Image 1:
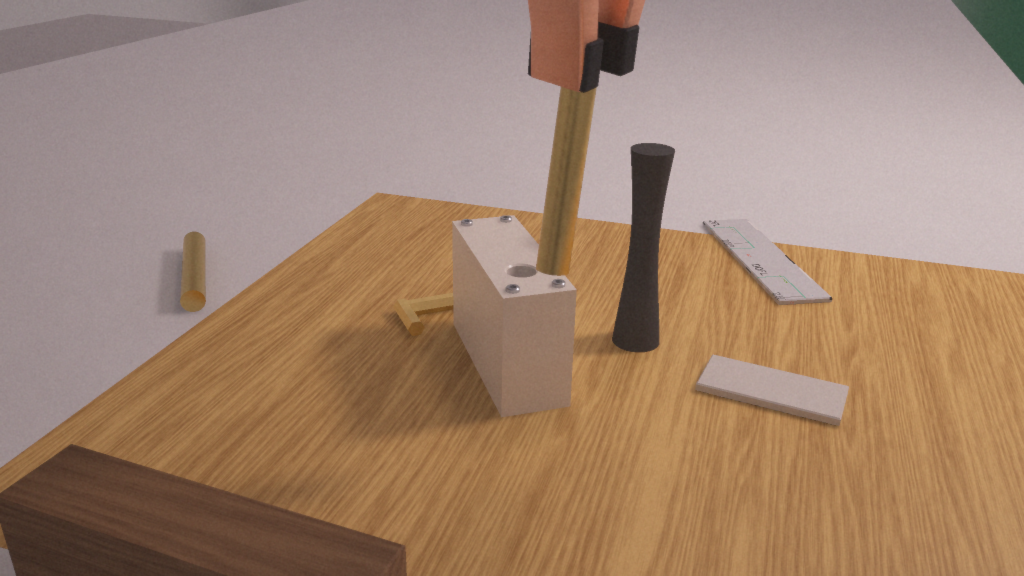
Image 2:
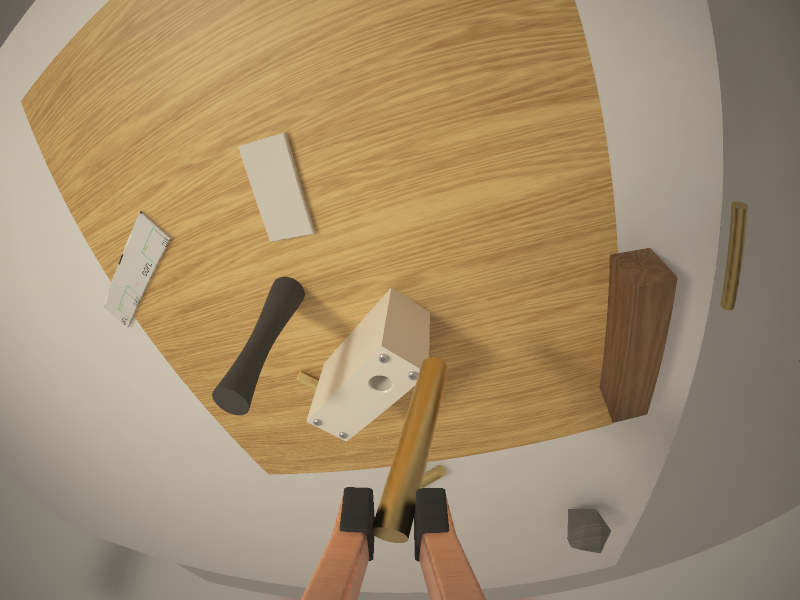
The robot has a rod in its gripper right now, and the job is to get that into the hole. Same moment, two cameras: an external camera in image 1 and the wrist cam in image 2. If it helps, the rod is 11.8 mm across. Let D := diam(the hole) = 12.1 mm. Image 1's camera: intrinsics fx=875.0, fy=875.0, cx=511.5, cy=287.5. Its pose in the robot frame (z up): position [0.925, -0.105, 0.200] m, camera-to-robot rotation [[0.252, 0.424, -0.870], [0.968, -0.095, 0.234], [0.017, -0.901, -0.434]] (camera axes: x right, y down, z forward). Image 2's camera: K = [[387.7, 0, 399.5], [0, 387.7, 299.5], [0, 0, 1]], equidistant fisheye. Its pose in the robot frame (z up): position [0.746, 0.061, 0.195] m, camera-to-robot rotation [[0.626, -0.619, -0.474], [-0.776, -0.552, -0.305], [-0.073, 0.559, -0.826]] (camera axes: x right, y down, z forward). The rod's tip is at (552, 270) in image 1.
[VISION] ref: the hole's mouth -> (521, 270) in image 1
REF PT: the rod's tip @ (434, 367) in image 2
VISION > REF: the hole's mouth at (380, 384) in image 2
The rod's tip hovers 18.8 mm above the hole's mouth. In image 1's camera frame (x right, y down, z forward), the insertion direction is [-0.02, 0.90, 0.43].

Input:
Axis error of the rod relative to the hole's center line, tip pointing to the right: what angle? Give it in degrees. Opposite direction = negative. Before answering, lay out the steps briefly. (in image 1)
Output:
Tip at (552, 270)
50 mm back along its center line: (572, 128)
If it were straight, that would be at (557, 131)
The difference has a component of 15.2 px to the right
At about 3.03 px/mm, that's 15.2 / 3.03 = 5.0 mm
Its rear end leans asin(5.0 / 50) = 6° that way, so its tip points to the left
So: -6
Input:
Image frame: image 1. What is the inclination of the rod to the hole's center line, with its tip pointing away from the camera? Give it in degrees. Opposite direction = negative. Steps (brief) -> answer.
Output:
If it were straight, the rod would be seen about 66° from end-on
It's seen about 73° from end-on
Its rear end leans 73 - 66 = 7° further from the camera, so its tip points nearer to the camera
So: -7
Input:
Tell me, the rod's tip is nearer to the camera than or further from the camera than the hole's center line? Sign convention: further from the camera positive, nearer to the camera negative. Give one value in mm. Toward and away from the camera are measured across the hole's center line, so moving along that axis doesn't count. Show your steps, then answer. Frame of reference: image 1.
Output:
Image 1: tip at (552, 270), hole at (521, 270)
Image 2: tip at (434, 367), hole at (380, 384)
Let g be the gap along the axis, d the offset away from image 1's camera, and s the offset to the right in image 1
s ≈ 11.6 mm
In image 1 it looks 0.3 mm out along the axis: 0.91 g + 0.42 d - 0.01 s = 0.3
In image 2 it looks 22.0 mm across the axis (right is positive): -0.74 d - 0.67 s = 22.0
Solving: g = 19.0 mm, d = -40.2 mm
So: -40.2
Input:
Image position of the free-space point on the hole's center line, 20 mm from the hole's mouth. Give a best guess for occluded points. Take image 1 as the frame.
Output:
(522, 224)
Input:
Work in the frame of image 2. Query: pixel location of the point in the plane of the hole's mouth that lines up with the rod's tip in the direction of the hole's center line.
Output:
(434, 340)
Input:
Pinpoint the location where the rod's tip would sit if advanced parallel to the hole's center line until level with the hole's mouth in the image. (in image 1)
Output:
(550, 317)
